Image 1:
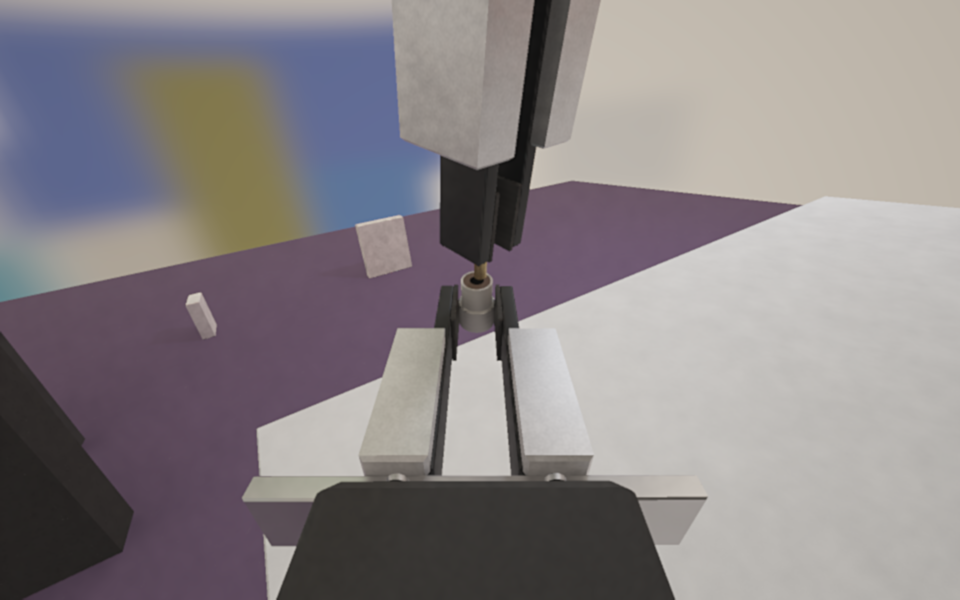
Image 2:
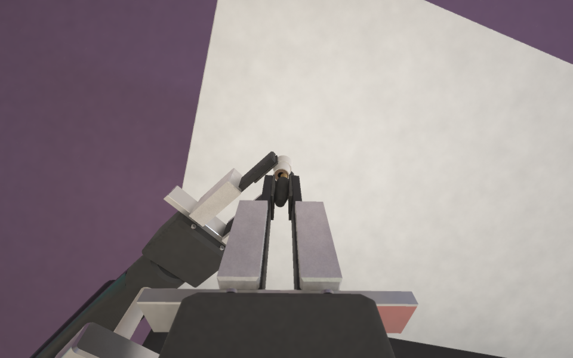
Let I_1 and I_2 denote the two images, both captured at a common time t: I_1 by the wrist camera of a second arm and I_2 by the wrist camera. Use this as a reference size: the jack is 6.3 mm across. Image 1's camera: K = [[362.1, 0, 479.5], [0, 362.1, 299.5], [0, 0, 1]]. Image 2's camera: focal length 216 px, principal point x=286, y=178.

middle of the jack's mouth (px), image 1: x=476, y=280
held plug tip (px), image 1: x=480, y=277
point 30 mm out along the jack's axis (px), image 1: x=476, y=217
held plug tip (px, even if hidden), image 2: x=284, y=175
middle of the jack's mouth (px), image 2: x=281, y=175
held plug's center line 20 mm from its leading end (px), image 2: x=282, y=188
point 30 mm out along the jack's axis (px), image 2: x=278, y=195
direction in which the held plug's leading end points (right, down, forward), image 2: [0.06, -0.49, 0.87]
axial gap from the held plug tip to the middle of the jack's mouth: 0.4 mm
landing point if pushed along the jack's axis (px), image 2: x=284, y=175
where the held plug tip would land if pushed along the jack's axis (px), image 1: x=480, y=277

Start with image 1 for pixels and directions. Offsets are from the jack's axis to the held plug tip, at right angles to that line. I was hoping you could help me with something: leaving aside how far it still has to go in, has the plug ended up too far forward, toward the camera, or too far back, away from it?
back

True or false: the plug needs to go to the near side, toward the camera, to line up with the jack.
True
